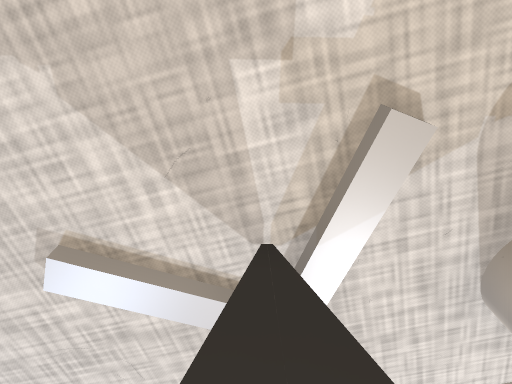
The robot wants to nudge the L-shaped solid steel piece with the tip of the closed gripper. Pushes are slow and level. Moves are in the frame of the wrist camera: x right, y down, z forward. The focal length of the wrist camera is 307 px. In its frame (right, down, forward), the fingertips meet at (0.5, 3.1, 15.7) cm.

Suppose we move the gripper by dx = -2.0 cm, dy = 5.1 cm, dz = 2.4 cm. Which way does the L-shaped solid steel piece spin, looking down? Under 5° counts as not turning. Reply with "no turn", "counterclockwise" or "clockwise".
no turn
